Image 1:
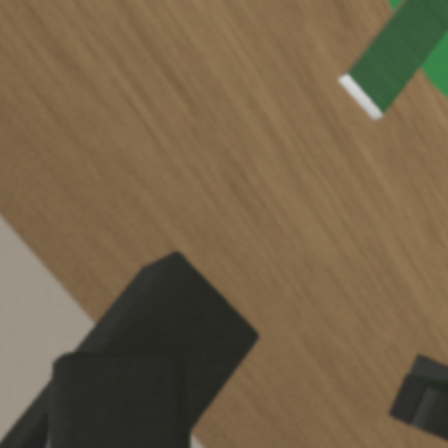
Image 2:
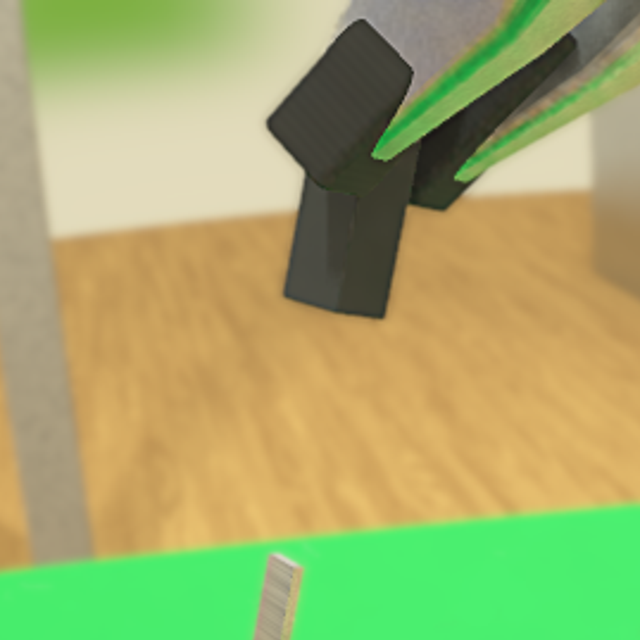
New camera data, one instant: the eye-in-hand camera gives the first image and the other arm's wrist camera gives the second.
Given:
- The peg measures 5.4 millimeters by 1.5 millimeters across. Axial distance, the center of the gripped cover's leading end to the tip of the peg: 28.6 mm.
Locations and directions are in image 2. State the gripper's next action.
It's lined up and straight, so push it straight on.
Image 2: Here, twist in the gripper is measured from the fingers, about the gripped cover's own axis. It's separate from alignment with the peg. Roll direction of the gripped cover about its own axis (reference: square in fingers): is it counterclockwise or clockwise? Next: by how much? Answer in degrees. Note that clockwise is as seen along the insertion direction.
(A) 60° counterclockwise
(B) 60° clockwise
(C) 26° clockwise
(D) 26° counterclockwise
C
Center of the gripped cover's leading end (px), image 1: (201, 300)
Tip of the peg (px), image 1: (361, 97)
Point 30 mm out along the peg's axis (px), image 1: (193, 312)
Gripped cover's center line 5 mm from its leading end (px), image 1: (170, 339)
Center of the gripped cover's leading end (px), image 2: (332, 309)
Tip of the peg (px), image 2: (286, 560)
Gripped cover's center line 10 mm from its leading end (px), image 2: (349, 219)
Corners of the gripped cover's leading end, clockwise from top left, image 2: (279, 297), (330, 304), (387, 321), (334, 314)
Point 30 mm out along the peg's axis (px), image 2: (335, 296)
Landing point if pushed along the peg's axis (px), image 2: (285, 559)
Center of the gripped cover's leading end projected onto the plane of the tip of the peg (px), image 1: (360, 96)
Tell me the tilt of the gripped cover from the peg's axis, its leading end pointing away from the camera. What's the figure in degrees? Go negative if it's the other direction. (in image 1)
0
